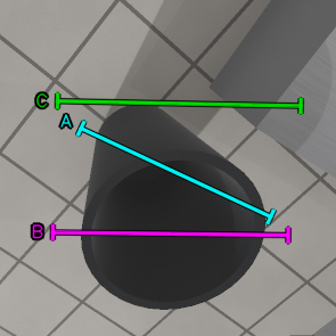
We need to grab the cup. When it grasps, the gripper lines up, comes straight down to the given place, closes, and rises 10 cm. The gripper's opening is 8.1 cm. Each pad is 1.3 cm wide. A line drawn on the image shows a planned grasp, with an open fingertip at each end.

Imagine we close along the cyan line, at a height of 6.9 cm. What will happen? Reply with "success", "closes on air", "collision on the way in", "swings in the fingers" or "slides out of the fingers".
success
